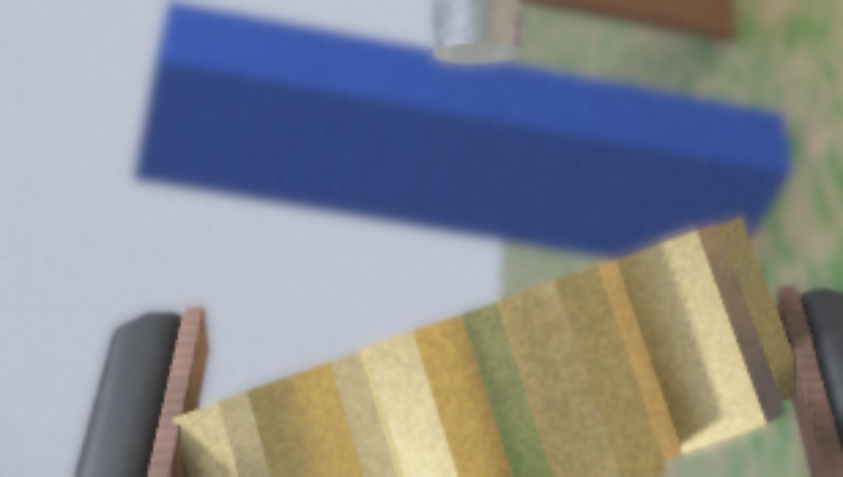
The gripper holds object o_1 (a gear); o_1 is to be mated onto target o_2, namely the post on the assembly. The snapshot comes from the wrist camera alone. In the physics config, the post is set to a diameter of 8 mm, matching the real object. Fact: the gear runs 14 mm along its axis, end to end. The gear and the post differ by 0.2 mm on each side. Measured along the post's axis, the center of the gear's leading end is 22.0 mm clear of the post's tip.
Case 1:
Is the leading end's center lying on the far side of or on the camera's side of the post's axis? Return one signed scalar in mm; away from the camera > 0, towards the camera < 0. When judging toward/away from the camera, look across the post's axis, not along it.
-0.9
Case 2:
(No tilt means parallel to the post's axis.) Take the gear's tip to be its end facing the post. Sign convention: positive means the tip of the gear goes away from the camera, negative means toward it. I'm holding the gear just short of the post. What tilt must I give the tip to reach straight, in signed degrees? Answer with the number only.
4
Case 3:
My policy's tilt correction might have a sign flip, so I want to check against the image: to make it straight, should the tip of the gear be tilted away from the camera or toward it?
The tip should be tilted away from the camera.
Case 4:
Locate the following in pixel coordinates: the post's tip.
(477, 53)
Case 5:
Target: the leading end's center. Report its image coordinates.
(462, 316)
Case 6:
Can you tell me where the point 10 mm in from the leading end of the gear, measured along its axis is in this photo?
(501, 439)
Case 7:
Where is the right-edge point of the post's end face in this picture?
(523, 52)
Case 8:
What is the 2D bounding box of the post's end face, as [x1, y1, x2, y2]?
[432, 42, 522, 64]
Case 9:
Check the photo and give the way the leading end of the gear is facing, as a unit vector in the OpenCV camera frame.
[-0.32, -0.91, 0.27]
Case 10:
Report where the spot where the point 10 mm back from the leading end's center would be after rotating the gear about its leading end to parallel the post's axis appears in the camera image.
(465, 446)
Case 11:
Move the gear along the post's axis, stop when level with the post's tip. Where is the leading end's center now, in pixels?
(457, 52)
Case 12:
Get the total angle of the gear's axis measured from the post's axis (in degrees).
18 deg
